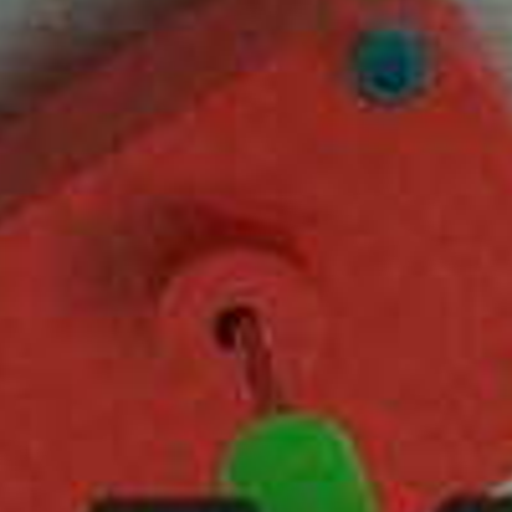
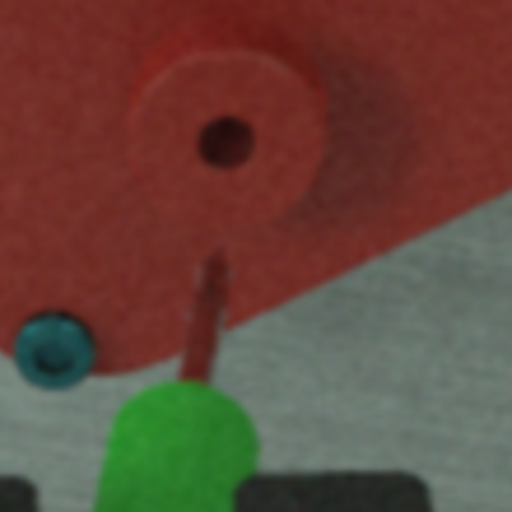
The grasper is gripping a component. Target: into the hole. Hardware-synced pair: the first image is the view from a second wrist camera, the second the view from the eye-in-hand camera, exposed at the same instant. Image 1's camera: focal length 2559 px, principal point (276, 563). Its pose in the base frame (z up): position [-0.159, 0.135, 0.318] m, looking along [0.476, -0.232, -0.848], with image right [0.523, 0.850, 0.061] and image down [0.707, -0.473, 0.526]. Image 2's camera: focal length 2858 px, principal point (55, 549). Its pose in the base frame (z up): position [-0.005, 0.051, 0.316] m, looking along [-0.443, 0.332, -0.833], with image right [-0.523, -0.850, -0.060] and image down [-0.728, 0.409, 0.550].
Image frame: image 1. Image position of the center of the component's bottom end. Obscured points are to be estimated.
(245, 315)
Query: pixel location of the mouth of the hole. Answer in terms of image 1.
(237, 329)
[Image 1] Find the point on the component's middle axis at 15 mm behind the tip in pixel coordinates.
(271, 405)
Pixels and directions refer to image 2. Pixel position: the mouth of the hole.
(227, 144)
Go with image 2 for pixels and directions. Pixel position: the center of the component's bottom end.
(219, 248)
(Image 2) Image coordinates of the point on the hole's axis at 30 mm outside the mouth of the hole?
(221, 361)
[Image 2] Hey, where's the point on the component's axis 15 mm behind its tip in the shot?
(199, 361)
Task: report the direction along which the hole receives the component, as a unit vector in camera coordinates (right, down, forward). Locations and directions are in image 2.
[0.06, -0.55, 0.83]
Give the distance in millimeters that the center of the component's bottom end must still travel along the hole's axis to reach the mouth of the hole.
6.7 mm
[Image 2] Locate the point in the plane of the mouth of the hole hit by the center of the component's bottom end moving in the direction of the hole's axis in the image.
(220, 204)
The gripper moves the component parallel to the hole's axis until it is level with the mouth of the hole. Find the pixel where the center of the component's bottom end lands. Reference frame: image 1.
(241, 277)
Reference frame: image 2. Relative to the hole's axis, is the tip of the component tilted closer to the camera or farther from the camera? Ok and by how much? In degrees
1 degree closer
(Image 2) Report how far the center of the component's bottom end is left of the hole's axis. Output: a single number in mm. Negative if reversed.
+0.4
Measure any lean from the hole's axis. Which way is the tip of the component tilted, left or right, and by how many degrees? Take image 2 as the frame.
Right, 4 degrees
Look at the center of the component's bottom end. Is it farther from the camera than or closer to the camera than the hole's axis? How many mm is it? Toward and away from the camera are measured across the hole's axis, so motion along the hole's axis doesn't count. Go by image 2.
4.5 mm farther
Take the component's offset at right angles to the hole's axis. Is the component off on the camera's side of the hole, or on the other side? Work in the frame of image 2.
the other side
